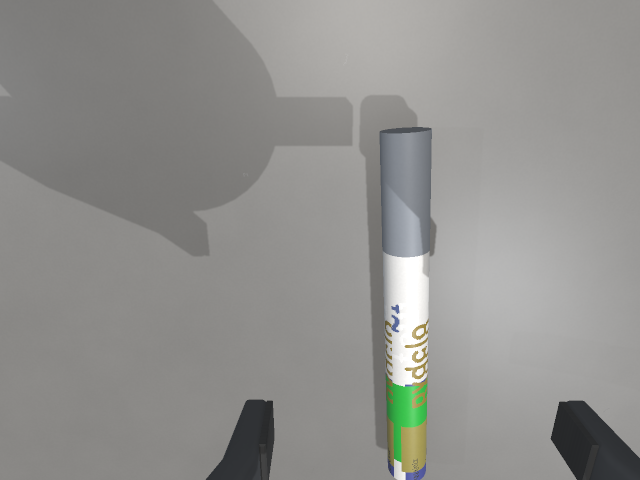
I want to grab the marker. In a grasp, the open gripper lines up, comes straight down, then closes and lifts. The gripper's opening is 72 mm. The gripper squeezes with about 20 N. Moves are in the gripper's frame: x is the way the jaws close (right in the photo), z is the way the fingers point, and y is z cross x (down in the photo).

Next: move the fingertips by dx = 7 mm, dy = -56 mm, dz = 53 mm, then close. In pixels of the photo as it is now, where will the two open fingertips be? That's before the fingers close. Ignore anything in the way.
[305, 167] and [523, 167]

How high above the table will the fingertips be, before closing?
6 mm

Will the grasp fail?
No.

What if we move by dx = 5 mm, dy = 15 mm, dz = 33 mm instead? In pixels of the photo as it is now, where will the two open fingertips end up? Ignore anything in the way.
[301, 381] and [512, 381]
